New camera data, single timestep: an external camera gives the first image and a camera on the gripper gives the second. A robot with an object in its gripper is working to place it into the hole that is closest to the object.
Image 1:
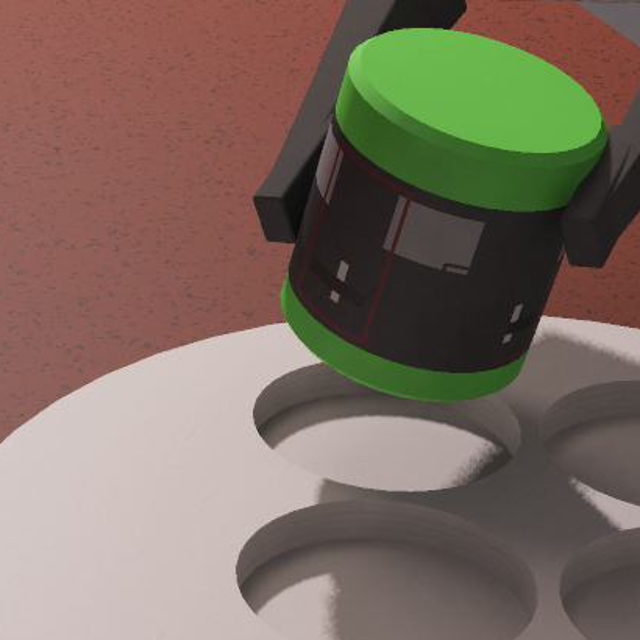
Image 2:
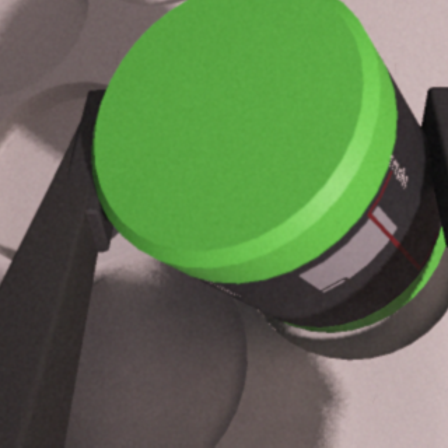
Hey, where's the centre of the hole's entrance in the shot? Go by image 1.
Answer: [386, 421]

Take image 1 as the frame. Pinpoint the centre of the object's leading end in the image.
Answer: [400, 332]

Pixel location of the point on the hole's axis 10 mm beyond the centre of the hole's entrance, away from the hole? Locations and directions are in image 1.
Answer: [390, 380]

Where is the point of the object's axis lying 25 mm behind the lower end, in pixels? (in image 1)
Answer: [433, 232]

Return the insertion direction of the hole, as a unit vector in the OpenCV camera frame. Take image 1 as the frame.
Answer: [-0.06, 0.87, 0.49]

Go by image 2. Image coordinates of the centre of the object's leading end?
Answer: [336, 215]

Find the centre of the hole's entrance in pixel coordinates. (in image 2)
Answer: [350, 241]

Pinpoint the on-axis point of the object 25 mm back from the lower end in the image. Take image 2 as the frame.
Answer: [295, 176]

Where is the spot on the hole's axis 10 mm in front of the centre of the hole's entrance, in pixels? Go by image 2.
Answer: [345, 229]

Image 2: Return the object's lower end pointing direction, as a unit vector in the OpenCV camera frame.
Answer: [0.39, 0.43, 0.82]

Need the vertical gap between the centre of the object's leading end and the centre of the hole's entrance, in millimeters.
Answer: 21.5

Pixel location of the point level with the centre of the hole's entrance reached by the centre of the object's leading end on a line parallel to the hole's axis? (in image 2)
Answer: [347, 243]

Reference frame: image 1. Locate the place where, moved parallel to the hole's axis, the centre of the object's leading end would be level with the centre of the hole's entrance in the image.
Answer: [390, 421]

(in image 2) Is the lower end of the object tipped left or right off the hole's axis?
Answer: right

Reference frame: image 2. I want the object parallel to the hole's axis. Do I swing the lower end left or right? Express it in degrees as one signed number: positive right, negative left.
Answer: -11

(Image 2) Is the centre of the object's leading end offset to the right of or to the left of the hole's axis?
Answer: left

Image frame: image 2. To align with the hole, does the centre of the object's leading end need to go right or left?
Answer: right
